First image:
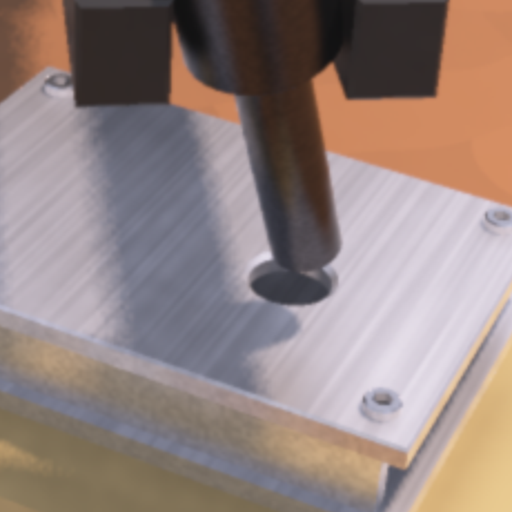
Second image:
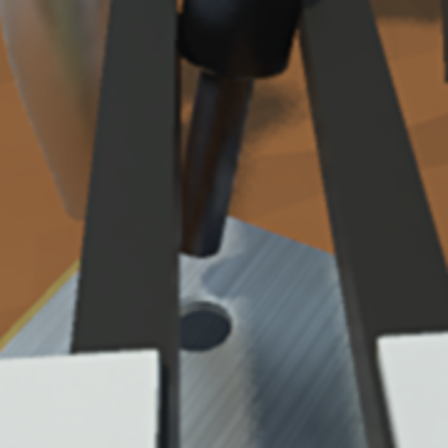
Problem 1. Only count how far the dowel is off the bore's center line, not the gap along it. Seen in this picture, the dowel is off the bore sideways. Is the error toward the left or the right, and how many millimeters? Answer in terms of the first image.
Toward the right, 1.5 mm
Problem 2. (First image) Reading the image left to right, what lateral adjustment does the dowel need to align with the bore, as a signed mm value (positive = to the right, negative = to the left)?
-1.5 mm
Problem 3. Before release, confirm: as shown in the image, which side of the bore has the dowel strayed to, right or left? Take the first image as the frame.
Right
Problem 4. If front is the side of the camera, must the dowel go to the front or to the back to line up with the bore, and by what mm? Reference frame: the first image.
To the back, 7.3 mm.
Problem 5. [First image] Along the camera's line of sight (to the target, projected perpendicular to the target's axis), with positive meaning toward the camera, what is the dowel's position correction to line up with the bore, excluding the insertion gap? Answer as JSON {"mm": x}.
{"mm": -7.3}
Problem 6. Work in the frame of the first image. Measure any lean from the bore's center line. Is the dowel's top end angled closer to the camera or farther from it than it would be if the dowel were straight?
It's angled closer to the camera.
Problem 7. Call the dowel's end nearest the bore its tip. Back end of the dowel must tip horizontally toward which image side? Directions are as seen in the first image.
Right
